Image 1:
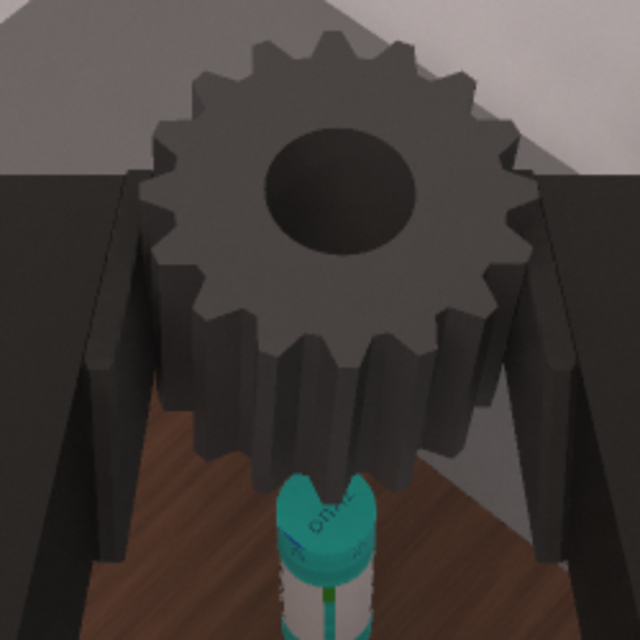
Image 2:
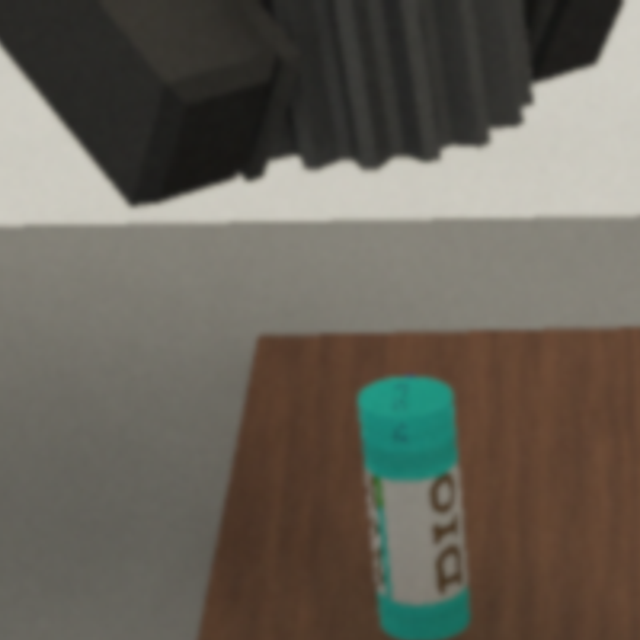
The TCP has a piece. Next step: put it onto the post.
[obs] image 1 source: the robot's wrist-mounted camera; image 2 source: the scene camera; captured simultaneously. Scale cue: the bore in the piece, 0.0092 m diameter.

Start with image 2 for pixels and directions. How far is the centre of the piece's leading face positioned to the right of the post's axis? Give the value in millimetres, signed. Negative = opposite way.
0.0

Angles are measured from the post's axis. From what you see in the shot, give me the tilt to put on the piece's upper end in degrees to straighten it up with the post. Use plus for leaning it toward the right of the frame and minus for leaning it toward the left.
4°

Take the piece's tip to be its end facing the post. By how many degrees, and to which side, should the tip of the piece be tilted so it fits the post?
4° to the left
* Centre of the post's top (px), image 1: (326, 508)
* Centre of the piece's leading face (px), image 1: (325, 341)
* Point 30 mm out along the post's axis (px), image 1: (324, 301)
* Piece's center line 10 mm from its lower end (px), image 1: (332, 264)
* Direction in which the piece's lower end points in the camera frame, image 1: [-0.05, 0.54, 0.84]
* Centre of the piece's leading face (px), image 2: (381, 113)
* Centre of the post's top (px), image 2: (405, 396)
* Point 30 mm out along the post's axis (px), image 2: (374, 49)
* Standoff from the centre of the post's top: 24.9 mm
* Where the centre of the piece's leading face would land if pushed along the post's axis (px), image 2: (406, 397)
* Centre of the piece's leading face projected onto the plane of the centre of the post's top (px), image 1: (326, 507)

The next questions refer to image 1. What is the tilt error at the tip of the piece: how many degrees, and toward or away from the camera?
2° away from the camera

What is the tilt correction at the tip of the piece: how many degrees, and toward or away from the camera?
2° toward the camera
